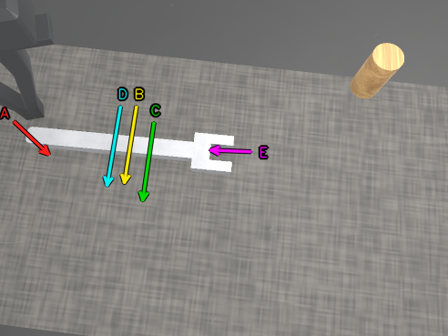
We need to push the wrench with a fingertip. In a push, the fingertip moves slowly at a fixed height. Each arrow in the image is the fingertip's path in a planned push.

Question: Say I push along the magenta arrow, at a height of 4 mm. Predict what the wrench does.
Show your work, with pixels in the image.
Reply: The push goes from (250, 151) to (211, 150).
In the image, it goes mostly left.
The center of mass is at (139, 146).
The push's line passes through the center of mass.
Pushing left, through the center of mass, slides it with almost no turn.
Answer: It slides along with almost no turn.
